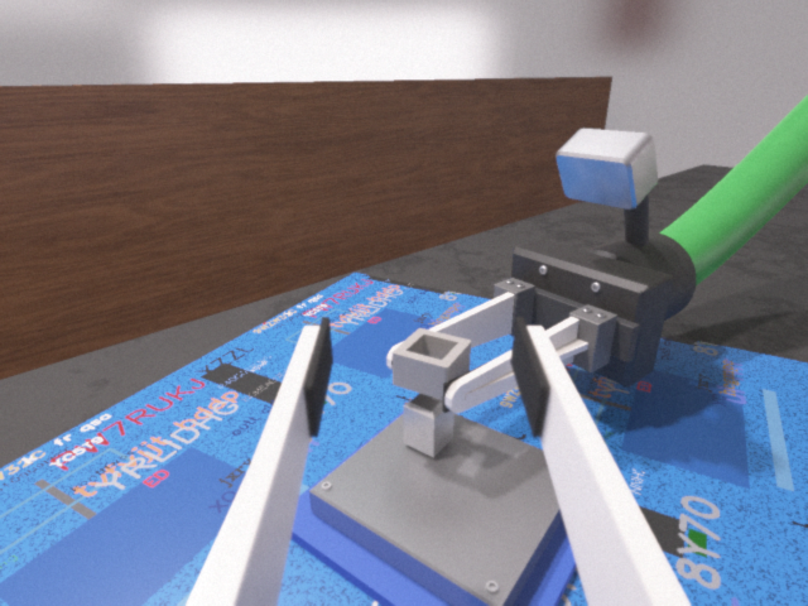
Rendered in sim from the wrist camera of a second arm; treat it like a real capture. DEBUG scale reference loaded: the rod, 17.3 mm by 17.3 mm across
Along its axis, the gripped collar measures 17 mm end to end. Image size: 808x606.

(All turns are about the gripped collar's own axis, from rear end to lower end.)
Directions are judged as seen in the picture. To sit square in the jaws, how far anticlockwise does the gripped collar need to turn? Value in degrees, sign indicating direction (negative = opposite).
-22
